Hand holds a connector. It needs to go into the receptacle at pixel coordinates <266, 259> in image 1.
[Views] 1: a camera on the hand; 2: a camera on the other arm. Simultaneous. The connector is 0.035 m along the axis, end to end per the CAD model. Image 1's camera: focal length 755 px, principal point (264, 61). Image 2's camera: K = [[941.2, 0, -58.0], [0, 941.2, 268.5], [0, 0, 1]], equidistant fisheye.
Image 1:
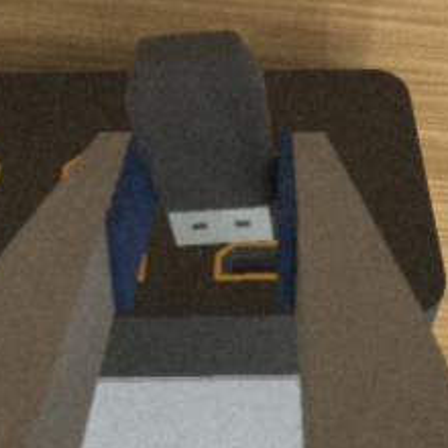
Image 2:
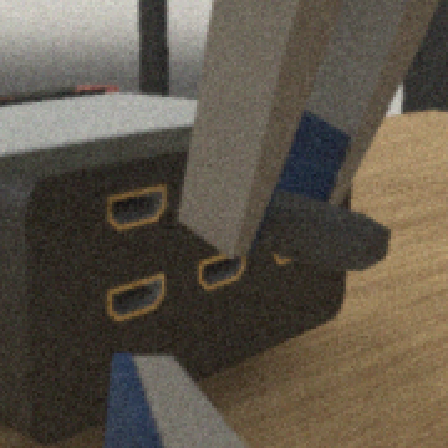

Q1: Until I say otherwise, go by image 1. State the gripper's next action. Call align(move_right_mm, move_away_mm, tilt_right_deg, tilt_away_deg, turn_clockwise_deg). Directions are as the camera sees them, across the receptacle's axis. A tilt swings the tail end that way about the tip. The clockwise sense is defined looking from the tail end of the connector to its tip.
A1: align(6.1, 2.3, 6, -6, -1)

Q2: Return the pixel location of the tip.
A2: (225, 231)

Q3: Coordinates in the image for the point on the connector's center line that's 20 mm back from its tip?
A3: (205, 135)

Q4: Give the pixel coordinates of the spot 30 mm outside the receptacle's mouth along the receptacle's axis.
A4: (266, 144)

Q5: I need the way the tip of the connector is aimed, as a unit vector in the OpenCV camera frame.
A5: [0.10, 0.77, 0.63]

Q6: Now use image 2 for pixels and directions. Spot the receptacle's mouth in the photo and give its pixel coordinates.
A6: (137, 208)

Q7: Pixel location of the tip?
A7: (208, 200)

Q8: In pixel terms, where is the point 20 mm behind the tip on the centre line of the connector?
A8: (300, 227)

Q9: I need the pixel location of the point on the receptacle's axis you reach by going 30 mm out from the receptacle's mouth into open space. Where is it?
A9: (264, 235)

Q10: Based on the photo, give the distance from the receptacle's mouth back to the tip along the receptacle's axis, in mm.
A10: 12.7

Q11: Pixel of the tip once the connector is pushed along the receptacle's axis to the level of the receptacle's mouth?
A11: (158, 191)

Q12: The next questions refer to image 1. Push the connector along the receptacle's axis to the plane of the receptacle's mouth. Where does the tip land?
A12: (228, 273)

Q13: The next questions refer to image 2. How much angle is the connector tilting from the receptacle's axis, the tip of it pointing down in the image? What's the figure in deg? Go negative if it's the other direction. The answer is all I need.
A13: -4

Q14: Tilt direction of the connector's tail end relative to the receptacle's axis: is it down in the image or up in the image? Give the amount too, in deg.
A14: 4° down

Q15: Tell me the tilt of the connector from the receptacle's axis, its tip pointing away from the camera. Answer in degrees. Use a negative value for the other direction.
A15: -7
